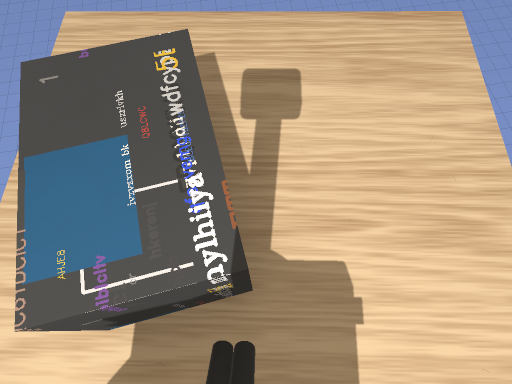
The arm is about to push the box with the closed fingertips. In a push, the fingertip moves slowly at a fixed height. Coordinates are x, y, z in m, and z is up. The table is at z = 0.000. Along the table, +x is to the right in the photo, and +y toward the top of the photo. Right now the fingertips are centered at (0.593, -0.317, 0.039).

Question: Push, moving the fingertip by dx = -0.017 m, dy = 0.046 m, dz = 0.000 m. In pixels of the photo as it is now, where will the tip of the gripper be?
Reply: (198, 233)

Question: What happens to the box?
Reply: It slides, and turns counterclockwise by about 5° (seen from above).
